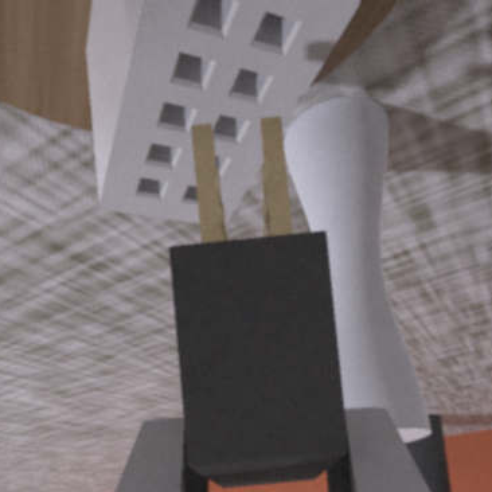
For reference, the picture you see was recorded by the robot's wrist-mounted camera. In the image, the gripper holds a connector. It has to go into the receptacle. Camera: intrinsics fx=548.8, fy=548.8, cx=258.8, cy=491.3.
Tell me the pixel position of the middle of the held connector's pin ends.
x=243, y=205
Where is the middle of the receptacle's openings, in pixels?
x=203, y=124
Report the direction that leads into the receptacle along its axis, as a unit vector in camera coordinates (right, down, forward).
[-0.11, -0.99, 0.08]
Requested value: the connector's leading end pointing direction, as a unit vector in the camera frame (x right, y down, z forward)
[-0.09, -0.99, 0.05]
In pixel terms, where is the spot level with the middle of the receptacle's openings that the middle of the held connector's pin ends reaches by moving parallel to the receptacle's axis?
x=235, y=131
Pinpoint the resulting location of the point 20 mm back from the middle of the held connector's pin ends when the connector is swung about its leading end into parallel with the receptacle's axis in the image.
x=257, y=338
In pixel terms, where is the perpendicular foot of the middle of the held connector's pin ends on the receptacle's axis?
x=211, y=200
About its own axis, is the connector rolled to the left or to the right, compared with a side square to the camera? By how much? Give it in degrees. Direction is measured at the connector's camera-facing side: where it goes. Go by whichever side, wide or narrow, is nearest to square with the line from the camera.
0°
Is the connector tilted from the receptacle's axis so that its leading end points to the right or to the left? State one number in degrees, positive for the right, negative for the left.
1
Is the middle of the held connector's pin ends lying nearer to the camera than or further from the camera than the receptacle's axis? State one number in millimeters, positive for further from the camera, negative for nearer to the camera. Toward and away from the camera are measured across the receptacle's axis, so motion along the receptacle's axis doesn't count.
2.1
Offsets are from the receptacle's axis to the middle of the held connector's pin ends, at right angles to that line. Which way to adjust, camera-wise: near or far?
Near.
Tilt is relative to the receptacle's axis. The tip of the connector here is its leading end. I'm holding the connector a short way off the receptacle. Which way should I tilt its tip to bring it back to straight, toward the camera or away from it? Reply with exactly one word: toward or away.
away
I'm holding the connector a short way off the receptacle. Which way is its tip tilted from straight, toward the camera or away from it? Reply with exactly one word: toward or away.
toward
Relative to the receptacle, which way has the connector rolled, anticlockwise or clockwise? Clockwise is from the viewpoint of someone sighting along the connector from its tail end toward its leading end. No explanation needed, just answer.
anticlockwise
